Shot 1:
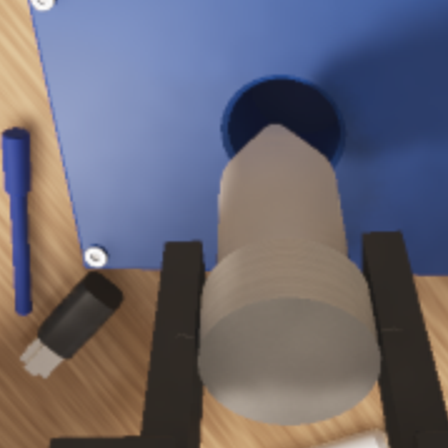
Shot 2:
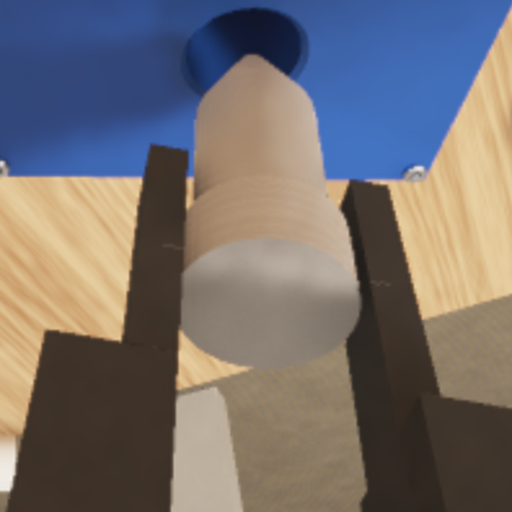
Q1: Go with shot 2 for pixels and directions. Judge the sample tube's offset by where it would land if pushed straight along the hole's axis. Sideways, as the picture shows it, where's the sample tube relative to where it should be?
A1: Too far right

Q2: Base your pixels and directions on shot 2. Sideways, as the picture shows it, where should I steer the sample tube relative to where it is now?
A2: Further left

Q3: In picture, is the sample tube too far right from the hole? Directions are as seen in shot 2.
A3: Yes

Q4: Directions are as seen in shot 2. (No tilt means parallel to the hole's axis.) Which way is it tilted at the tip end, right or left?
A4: right

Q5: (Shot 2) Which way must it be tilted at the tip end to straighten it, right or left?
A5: left

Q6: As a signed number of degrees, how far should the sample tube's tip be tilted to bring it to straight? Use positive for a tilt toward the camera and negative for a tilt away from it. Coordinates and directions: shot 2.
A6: +12°

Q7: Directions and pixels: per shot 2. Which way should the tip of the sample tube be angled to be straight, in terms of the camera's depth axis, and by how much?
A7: Toward the camera, 12°

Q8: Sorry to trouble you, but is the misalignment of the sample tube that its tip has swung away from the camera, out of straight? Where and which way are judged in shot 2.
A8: Yes

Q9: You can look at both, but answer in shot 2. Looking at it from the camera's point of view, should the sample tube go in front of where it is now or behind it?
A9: front
